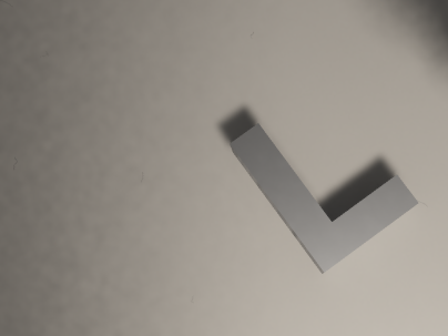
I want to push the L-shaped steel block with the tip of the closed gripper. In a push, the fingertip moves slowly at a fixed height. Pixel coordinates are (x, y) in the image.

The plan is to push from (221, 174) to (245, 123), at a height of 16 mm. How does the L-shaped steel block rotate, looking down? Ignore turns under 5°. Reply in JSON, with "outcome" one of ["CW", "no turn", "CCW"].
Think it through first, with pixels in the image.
In the image, it goes mostly up.
The center of mass is at (318, 205).
The push's line passes left of the center of mass.
Pushing up, left of the center of mass, turns it clockwise.
Answer: {"outcome": "CW"}
